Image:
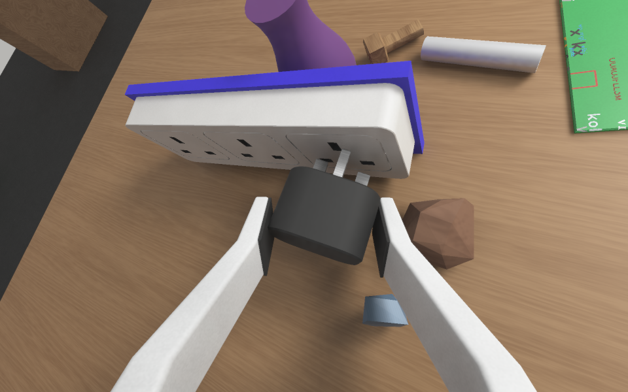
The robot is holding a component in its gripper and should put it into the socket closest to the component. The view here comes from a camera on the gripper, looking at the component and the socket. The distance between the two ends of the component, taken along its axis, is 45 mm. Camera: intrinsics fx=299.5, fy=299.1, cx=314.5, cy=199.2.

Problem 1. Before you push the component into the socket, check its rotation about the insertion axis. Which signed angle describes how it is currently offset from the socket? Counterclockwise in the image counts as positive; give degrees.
-22°
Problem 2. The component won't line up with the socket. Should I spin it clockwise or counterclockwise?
Spin it 22° counterclockwise.
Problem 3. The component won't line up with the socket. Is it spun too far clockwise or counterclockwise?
It's spun 22° too far clockwise.
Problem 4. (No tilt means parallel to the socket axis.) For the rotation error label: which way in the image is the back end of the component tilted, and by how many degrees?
Left, 6°
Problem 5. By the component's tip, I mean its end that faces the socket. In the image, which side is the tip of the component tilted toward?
Right
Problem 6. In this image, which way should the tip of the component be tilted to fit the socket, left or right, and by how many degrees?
Left, 6 degrees
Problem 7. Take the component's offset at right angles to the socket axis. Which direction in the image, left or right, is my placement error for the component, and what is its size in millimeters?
Right, 3 mm
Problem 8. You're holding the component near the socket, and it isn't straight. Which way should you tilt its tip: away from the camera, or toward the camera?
toward
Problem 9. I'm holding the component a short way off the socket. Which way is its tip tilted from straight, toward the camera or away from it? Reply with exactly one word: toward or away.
away
